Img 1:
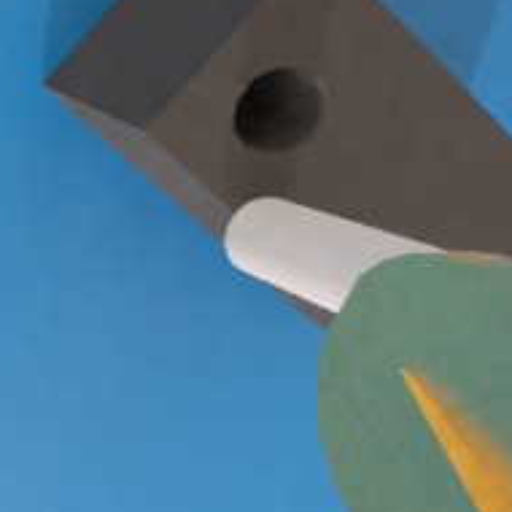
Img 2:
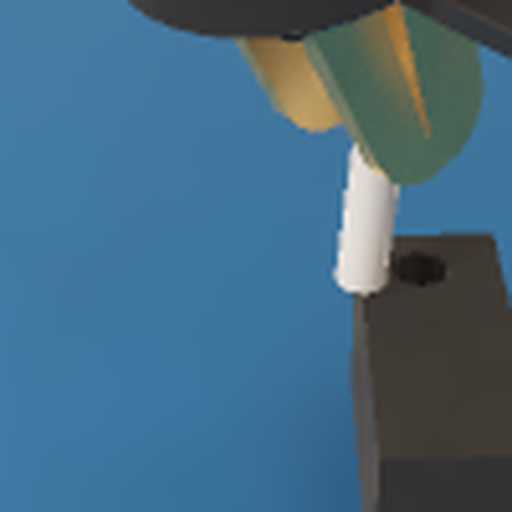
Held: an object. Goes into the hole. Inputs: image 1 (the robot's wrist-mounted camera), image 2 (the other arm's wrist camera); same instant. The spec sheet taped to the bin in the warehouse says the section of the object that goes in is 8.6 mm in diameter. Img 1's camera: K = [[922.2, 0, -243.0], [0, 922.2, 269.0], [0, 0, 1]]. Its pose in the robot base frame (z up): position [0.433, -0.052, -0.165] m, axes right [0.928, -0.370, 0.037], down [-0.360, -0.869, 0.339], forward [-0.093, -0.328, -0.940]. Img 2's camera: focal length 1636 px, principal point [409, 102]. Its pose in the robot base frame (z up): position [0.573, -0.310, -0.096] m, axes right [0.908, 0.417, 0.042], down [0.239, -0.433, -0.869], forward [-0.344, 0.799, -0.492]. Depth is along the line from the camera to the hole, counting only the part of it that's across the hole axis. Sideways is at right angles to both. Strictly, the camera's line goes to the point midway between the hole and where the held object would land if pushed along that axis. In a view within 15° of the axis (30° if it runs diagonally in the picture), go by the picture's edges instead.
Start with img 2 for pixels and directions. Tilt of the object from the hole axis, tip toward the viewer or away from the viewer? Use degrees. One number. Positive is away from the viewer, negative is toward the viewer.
-1
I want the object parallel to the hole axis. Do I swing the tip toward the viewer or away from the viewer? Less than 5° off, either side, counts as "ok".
ok
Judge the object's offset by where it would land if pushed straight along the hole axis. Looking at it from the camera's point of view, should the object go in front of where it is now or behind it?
behind
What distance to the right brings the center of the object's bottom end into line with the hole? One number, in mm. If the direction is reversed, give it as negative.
10.2
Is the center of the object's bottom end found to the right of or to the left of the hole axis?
Left
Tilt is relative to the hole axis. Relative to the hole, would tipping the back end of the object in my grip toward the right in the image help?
No
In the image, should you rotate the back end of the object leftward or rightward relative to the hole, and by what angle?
Leftward, 5°
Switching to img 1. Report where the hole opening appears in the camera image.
[280, 112]
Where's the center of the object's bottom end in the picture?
[262, 235]
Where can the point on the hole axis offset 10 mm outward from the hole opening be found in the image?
[337, 130]
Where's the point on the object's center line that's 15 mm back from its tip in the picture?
[358, 272]
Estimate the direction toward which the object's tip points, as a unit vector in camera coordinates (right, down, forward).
[-0.08, -0.27, 0.96]
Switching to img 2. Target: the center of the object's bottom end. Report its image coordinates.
[360, 278]
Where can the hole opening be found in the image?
[420, 268]
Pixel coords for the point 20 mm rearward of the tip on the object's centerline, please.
[374, 179]
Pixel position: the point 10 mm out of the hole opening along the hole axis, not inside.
[422, 220]
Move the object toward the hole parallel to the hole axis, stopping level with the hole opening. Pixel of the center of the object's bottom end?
[360, 293]
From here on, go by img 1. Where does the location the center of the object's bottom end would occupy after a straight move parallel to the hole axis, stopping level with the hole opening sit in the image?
[247, 227]
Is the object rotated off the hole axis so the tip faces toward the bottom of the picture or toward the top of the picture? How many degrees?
Down, 5°
